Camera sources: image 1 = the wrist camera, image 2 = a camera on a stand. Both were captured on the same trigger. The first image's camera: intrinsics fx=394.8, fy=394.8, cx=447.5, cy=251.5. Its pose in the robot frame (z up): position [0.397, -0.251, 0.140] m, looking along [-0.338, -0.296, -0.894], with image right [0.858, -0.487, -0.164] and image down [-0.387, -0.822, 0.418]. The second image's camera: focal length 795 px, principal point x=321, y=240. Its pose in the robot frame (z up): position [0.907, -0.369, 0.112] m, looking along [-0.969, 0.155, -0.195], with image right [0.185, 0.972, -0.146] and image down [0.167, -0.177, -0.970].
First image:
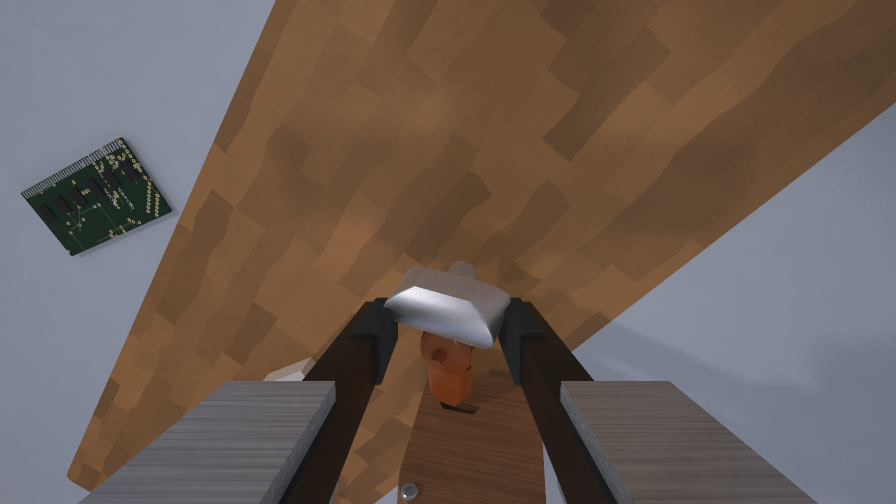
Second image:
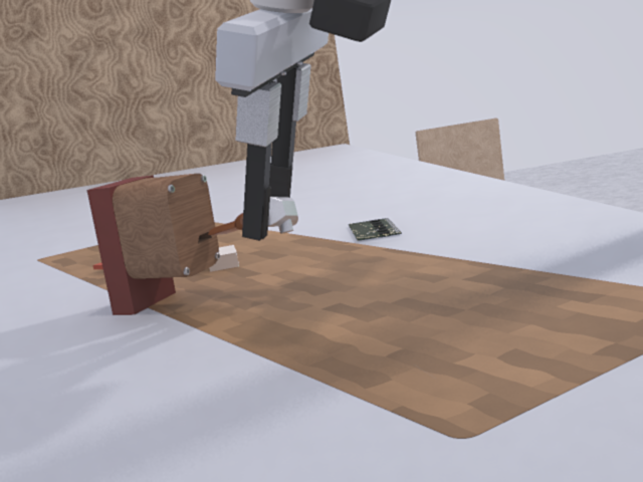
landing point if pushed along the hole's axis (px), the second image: x=207, y=233
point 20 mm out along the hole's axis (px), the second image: x=227, y=235
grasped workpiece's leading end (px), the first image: x=447, y=400
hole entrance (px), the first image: x=458, y=406
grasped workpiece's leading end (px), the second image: x=212, y=232
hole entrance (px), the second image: x=204, y=237
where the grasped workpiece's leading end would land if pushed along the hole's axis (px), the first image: x=446, y=407
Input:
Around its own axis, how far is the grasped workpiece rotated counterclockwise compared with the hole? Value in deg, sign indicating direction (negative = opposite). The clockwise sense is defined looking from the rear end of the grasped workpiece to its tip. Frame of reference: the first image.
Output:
-12
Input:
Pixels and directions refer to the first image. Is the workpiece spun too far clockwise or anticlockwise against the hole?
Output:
clockwise
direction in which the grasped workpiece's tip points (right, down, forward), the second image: [-0.88, 0.26, 0.41]
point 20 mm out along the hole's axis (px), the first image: x=463, y=371
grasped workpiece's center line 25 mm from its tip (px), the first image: x=447, y=364
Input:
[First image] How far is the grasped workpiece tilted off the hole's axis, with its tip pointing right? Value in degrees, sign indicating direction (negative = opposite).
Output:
4
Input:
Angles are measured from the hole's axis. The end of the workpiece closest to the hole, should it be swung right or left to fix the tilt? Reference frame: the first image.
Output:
It should be swung left.
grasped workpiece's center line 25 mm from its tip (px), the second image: x=240, y=223
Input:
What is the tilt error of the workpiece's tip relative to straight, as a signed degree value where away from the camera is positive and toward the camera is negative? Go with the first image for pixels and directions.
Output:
+11°
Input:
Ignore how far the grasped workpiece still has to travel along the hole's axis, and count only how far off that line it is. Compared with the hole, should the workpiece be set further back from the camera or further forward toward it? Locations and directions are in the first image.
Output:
Further back
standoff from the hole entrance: 4.2 mm
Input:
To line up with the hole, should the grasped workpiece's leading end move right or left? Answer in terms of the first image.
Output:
right
